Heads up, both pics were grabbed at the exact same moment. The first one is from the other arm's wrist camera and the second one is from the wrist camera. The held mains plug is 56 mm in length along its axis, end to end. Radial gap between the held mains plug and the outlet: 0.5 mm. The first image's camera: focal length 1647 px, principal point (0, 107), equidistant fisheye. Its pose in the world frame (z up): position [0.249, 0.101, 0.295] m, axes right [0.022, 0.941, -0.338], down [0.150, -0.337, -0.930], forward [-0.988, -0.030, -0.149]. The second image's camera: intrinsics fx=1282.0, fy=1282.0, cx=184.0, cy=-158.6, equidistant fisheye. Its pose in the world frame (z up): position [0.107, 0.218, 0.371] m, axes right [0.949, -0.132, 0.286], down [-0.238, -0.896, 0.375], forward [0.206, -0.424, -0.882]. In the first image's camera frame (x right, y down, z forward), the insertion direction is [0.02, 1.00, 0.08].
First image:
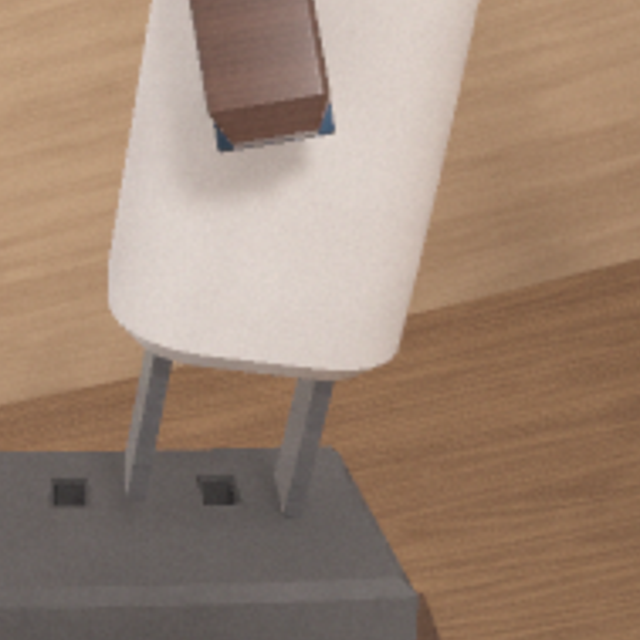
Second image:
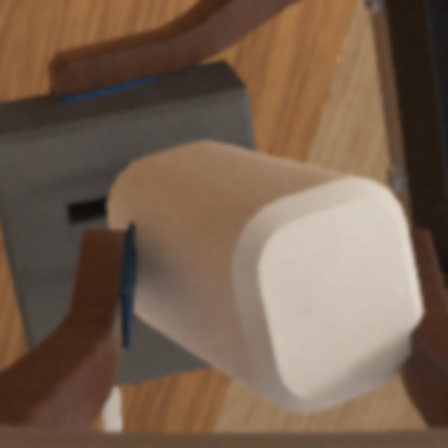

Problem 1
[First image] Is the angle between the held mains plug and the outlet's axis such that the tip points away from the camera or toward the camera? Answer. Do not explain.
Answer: Away
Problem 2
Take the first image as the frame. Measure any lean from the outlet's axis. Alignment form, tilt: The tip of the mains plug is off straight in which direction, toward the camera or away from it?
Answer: The tip is off straight by 14° away from the camera.
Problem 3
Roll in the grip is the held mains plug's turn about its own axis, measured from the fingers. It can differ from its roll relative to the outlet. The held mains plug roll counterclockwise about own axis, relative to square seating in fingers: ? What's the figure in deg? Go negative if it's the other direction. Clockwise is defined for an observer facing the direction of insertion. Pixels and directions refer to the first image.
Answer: 13
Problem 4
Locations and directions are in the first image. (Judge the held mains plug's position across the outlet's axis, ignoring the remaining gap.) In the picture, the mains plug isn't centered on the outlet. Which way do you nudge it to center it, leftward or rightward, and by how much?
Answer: Leftward, 5.5 mm
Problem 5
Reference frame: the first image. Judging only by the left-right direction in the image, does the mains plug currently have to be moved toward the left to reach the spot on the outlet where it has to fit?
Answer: Yes
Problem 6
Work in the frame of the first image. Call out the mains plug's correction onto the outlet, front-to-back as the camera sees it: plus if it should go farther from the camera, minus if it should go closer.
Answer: +5.5 mm
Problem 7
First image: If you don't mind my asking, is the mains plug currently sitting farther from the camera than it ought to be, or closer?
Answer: closer
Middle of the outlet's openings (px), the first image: (144, 491)
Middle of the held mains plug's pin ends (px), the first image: (210, 490)
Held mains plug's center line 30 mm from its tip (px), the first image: (282, 150)
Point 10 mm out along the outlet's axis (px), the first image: (144, 378)
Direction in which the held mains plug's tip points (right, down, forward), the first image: [-0.13, 0.94, 0.33]
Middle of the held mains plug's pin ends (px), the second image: (141, 213)
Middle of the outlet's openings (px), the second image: (104, 251)
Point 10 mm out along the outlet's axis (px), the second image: (112, 280)
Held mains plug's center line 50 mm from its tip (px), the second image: (313, 289)
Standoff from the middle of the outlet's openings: 1.8 mm
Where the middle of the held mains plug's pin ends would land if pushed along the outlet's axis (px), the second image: (139, 208)
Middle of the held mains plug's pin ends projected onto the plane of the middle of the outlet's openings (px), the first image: (210, 512)
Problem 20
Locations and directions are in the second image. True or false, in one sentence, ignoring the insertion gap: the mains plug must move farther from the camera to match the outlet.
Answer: True, it must move farther from the camera.
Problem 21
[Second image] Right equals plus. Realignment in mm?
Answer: -6.4 mm
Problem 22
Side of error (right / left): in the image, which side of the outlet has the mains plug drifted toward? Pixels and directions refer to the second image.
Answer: Right
